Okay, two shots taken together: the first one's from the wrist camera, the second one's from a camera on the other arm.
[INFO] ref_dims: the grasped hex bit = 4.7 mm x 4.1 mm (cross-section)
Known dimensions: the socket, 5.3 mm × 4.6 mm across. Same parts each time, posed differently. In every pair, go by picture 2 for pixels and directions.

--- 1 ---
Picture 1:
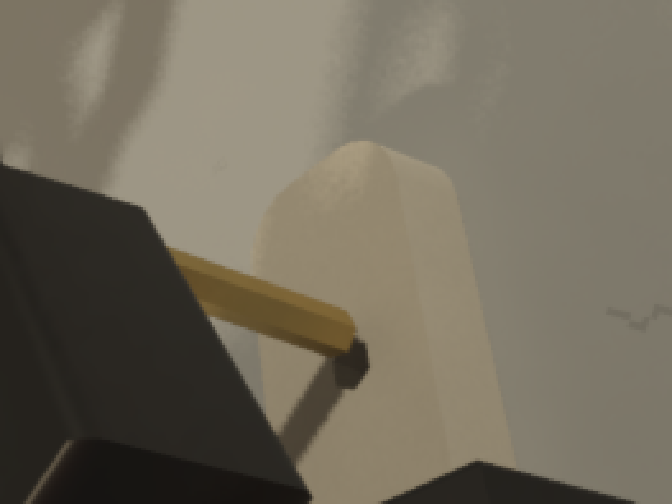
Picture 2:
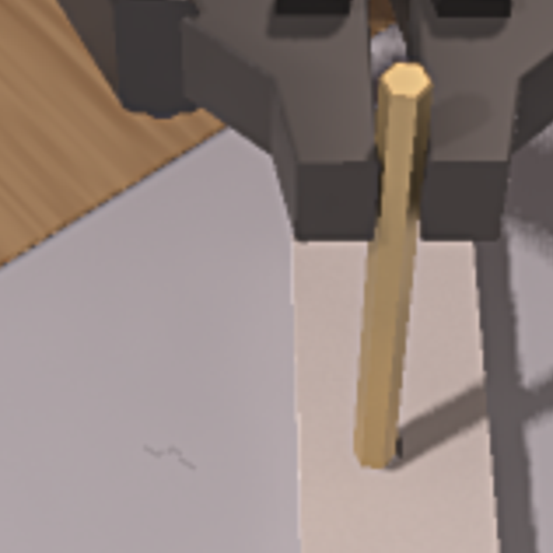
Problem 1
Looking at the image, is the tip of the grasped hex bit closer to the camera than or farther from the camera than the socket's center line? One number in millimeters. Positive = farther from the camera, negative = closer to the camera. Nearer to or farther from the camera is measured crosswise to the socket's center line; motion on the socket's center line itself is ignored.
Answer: -2.1

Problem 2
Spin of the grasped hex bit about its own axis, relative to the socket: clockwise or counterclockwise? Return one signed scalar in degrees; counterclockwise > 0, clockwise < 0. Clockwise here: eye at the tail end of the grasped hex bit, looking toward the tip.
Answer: 20

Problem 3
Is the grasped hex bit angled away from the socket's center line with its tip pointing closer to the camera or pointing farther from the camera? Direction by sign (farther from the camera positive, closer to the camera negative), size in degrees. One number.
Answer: 0
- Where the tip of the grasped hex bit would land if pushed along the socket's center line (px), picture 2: [372, 462]

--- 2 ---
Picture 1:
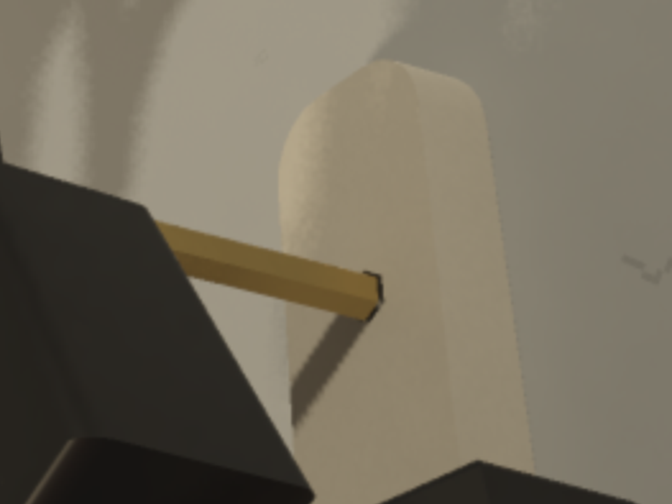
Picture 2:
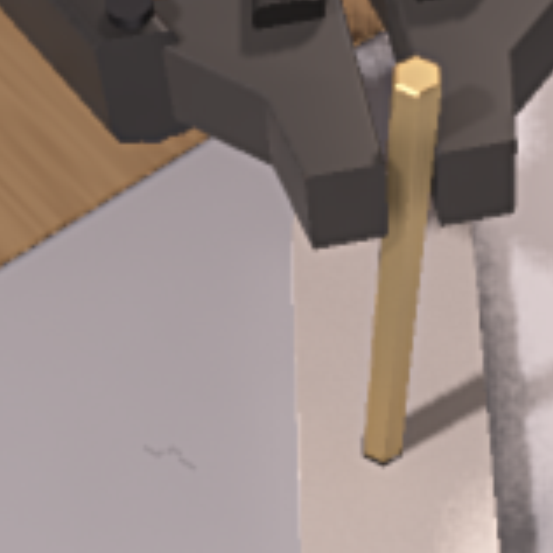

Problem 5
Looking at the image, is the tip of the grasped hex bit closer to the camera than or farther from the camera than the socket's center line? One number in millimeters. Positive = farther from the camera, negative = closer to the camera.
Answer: 0.1

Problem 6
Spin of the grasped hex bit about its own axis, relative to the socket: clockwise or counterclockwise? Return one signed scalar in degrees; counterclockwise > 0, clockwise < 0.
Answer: 0

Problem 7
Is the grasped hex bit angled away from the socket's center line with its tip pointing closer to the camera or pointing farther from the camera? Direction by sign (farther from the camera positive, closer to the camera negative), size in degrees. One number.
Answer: 0
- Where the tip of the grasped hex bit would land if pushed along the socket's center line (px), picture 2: [382, 446]

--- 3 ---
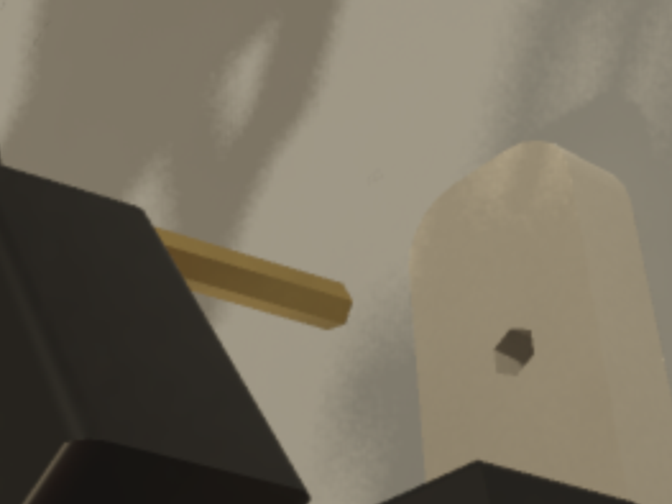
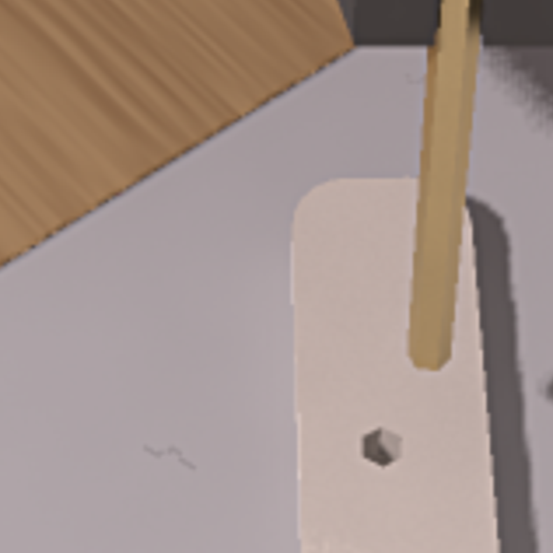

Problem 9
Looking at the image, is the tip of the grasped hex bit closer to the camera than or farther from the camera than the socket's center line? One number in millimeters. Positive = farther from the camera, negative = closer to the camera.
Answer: 1.3

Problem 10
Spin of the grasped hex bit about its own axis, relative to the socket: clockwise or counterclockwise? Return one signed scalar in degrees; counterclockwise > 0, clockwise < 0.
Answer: 18

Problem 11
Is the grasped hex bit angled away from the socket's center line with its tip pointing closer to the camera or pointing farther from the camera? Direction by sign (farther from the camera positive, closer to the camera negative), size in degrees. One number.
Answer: -10
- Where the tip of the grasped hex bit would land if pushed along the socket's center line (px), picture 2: [418, 441]

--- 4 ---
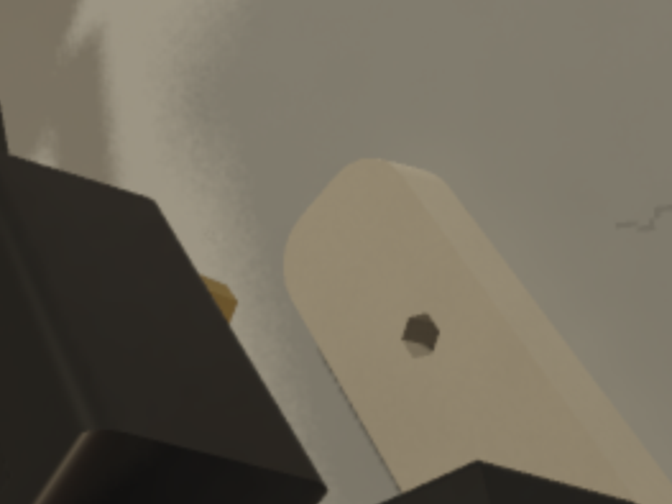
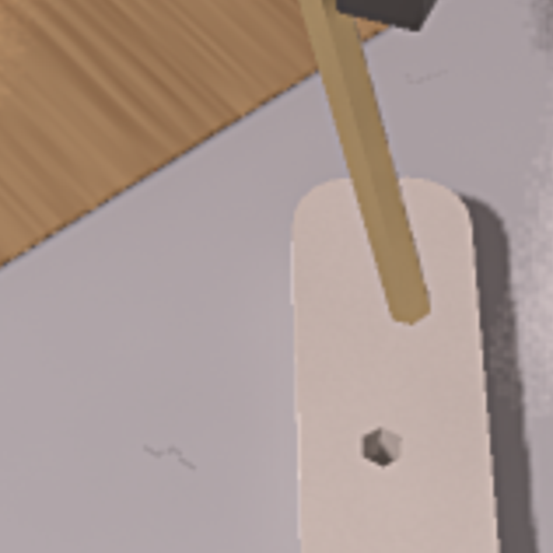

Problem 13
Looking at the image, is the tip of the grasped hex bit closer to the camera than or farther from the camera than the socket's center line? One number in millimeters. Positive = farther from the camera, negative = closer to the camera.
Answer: 0.2

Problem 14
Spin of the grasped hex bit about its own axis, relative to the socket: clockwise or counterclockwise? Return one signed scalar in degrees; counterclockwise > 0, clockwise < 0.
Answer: 2

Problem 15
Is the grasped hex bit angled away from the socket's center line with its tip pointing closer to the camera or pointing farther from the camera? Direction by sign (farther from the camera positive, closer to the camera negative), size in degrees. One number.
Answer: -4
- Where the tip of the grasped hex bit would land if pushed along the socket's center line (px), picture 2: [396, 446]

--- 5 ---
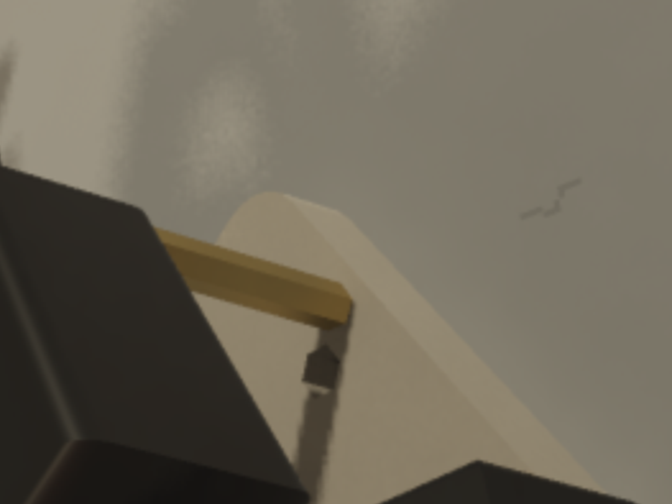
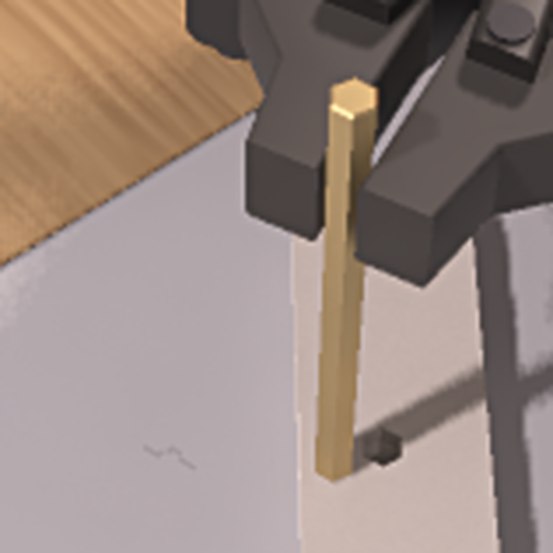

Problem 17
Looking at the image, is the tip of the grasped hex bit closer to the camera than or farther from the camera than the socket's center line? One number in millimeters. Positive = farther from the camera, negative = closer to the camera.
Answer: -3.1

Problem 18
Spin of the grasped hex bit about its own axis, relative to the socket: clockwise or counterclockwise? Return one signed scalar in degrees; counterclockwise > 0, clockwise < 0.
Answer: -5

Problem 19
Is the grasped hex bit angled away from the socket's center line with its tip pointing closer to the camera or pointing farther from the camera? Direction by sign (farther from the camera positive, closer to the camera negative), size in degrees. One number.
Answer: 0
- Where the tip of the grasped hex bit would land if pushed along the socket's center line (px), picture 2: [333, 466]
